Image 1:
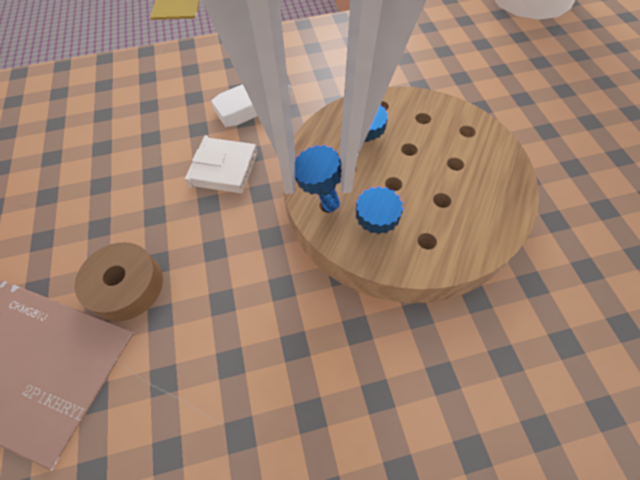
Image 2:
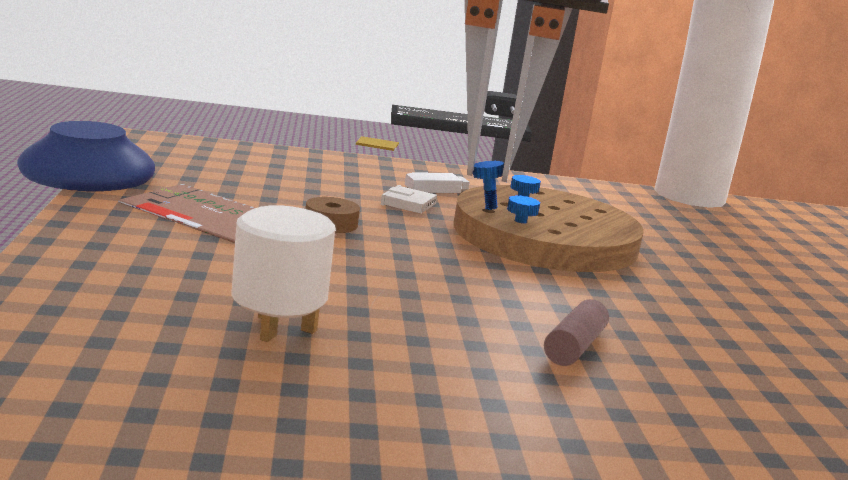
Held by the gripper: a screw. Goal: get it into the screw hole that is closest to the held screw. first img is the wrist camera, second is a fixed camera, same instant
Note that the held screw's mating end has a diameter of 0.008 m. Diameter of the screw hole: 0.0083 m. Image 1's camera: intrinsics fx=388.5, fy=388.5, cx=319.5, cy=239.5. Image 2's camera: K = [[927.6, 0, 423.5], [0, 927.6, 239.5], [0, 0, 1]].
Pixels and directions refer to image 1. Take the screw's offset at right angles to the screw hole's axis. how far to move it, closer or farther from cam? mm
farther, 1.3 mm

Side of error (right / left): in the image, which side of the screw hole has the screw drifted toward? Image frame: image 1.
Right

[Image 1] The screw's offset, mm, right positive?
1.6 mm

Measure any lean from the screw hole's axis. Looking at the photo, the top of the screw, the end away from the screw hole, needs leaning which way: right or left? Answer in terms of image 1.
right
